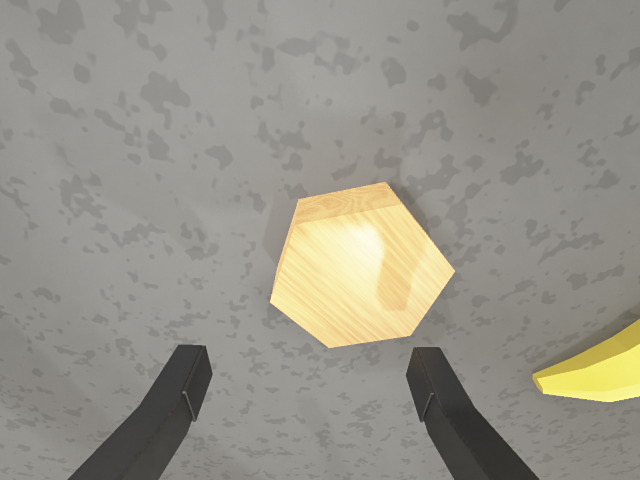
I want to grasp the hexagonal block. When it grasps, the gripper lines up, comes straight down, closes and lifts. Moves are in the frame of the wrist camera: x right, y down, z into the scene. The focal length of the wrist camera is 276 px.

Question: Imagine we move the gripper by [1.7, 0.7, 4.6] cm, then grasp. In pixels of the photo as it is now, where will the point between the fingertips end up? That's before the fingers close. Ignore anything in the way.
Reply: [344, 335]

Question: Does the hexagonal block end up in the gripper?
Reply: No.
